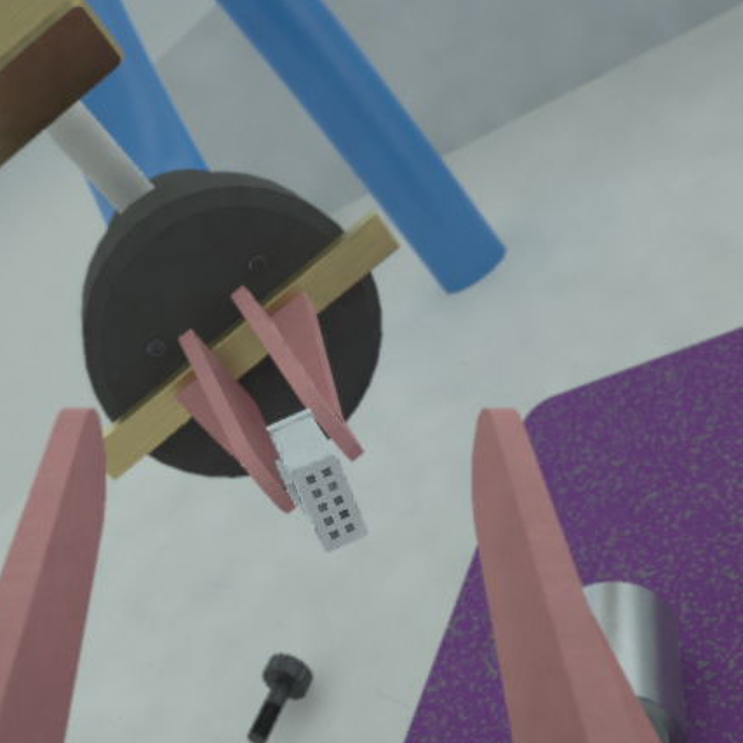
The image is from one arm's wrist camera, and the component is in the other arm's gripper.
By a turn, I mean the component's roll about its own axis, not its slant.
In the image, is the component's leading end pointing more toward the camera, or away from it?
Toward

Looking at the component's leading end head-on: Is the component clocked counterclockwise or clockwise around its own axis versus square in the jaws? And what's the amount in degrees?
Clockwise, 16.6°

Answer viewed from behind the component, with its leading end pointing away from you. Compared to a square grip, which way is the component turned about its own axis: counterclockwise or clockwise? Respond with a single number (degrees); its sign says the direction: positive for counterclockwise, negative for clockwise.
16.6

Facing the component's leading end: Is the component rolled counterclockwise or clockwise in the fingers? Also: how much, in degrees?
Clockwise, 16.6°
